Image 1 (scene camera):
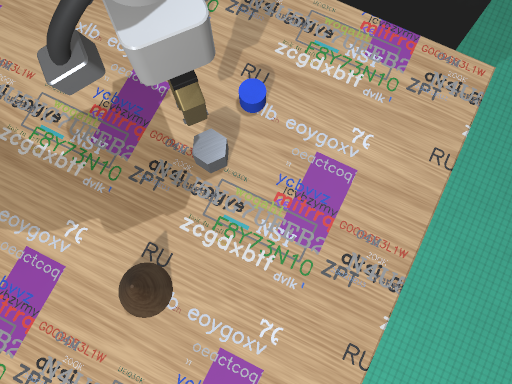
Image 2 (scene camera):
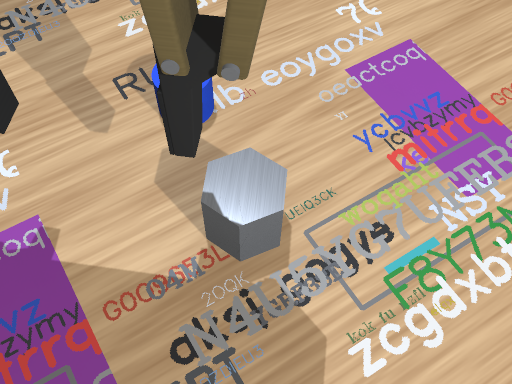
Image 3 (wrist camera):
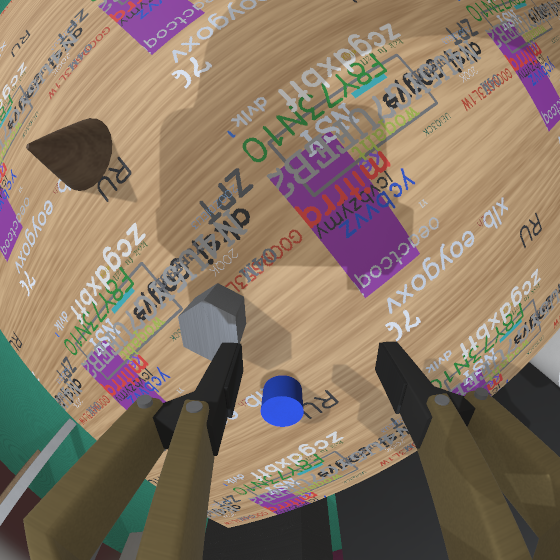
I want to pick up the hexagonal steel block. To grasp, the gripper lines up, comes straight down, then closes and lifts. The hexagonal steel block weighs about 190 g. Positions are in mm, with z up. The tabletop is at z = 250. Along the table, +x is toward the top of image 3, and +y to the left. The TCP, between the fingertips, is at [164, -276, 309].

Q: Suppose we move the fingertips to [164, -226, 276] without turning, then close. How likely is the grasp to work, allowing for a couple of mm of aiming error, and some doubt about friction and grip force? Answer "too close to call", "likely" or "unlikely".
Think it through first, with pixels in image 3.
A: Open fingertips: [161, 319] and [262, 322]
Their height above the table: 26 mm
Way in: clear.
The fingers overlap it by 4 mm from their tips.
Width at the pads: 30 mm
Once gripped, the pads press on it head-on.
Weight: about 190 g
Center of mass: [214, 320], 4 mm horizontally from the middle of where it's gripped
The pads can hold that.
Answer: likely

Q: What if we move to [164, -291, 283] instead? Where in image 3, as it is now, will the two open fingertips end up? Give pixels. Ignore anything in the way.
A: [280, 329] and [388, 328]

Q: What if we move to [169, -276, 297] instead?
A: [246, 330] and [370, 330]
